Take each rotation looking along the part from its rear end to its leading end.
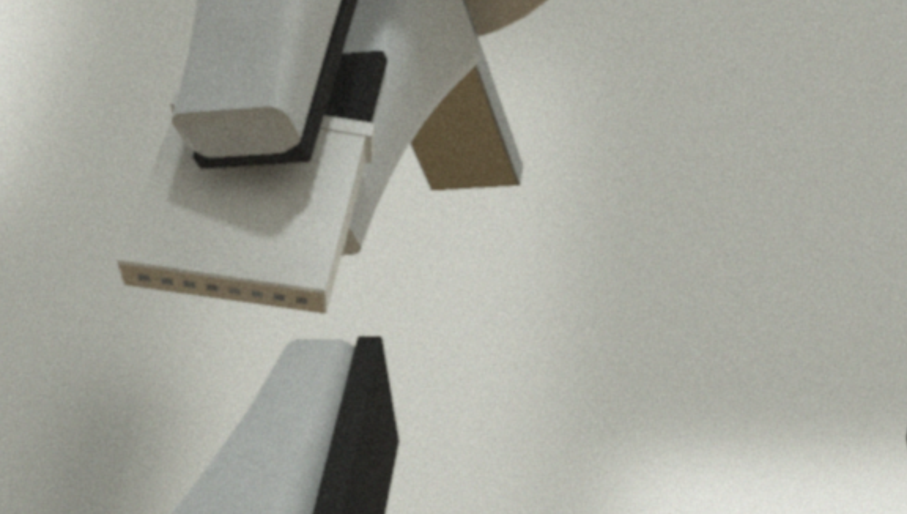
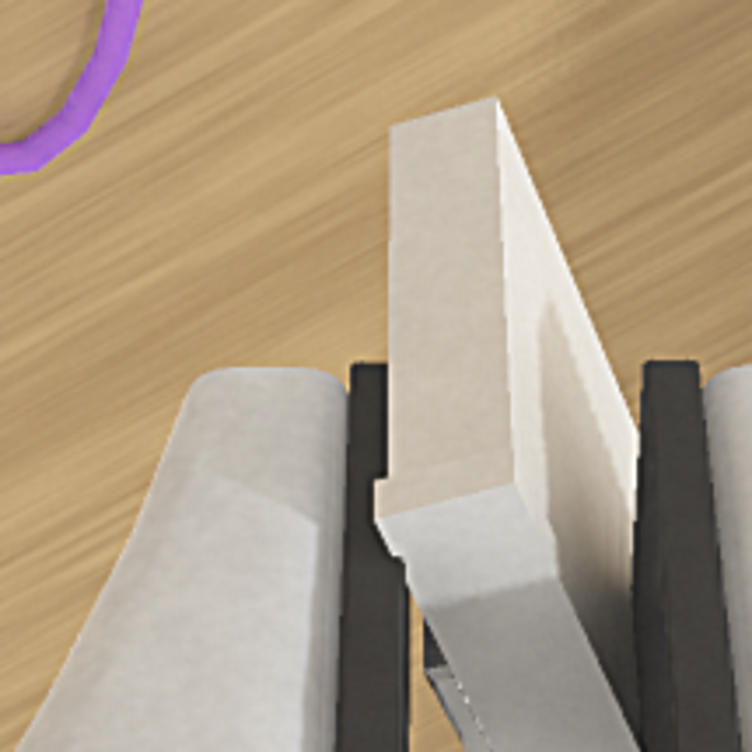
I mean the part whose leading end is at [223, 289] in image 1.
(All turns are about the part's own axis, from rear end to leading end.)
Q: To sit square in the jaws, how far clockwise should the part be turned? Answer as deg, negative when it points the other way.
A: 19
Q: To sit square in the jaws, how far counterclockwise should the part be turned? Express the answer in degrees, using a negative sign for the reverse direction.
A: -19
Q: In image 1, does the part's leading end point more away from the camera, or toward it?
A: toward
